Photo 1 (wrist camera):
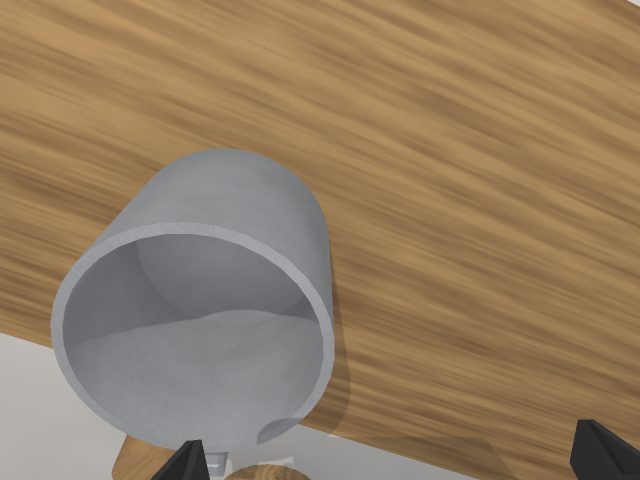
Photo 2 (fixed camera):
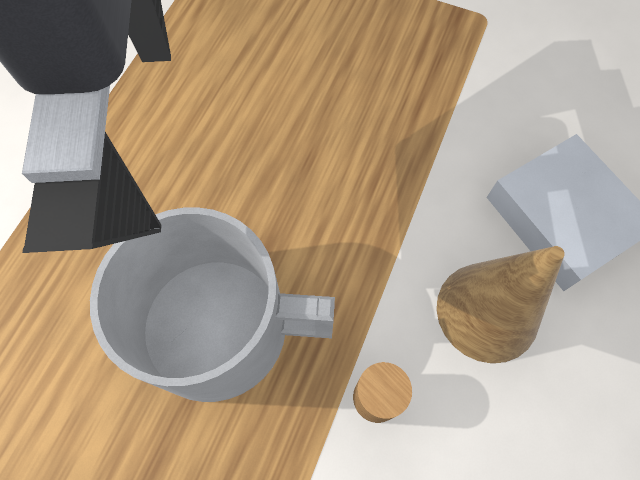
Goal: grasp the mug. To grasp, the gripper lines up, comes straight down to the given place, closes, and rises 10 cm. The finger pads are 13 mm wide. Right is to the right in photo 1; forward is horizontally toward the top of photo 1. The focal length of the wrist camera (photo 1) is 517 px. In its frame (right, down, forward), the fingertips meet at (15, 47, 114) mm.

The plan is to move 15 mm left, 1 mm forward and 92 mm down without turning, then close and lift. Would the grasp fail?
No.

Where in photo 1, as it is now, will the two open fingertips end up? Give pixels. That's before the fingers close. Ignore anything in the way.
(213, 263) and (425, 250)

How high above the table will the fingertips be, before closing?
29 mm
